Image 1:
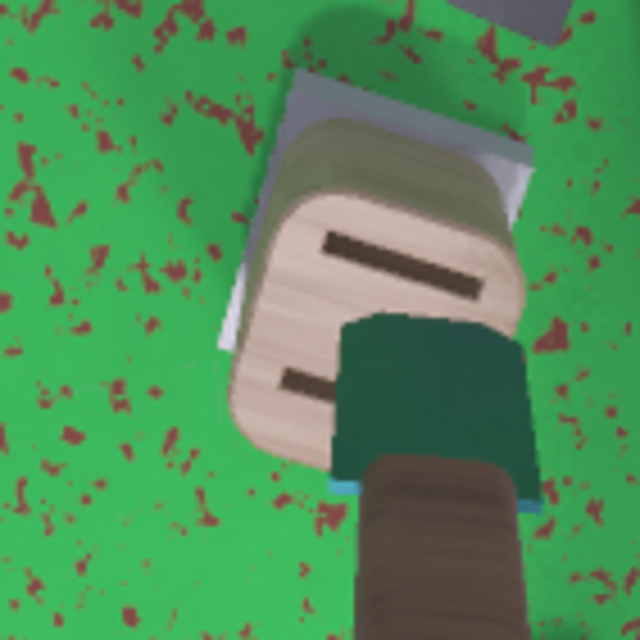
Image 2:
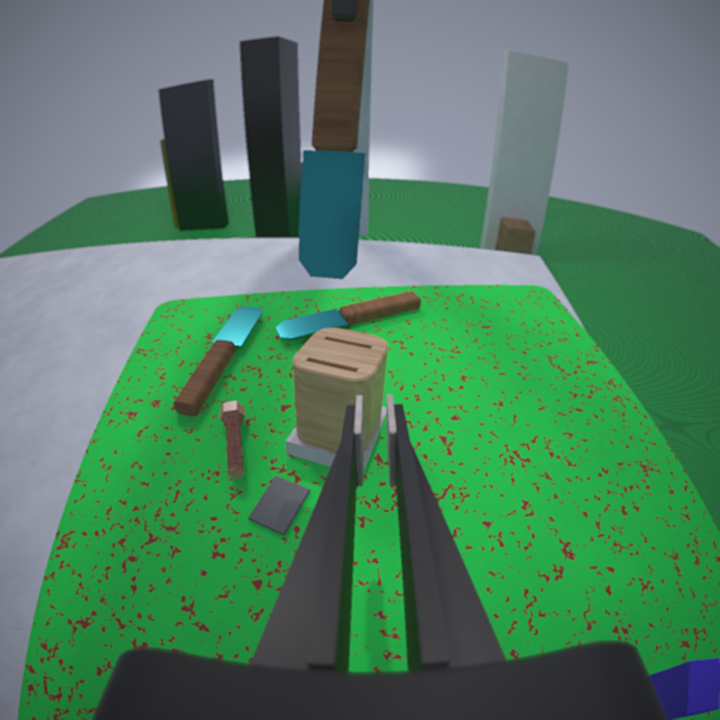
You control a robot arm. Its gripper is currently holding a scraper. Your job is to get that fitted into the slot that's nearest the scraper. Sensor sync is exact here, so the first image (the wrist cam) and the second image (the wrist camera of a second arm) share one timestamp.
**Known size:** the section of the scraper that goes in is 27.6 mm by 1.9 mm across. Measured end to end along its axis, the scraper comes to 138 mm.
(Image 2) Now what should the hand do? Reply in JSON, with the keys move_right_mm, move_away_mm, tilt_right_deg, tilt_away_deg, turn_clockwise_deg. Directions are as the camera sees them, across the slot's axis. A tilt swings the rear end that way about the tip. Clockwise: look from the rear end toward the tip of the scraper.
{"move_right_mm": 3.4, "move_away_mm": 7.2, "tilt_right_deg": -2, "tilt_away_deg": -4, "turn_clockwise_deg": 12}

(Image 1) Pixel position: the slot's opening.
[403, 266]

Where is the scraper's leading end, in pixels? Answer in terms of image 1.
[430, 319]

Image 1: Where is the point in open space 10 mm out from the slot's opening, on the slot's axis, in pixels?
[404, 283]

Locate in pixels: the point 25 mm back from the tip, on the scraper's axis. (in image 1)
[432, 386]

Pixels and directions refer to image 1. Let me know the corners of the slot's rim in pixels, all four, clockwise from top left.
[328, 231], [483, 280], [476, 300], [321, 251]

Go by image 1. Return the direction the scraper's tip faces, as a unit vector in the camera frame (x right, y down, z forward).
[0.01, -0.57, 0.82]

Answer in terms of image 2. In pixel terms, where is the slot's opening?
[331, 364]

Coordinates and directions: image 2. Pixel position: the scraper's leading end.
[326, 277]

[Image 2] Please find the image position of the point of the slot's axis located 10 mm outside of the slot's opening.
[332, 348]

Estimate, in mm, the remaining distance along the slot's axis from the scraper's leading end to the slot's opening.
53 mm

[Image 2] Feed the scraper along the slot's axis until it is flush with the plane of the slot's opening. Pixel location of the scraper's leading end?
[325, 371]

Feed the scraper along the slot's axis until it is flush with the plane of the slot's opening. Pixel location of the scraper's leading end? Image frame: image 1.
[419, 225]
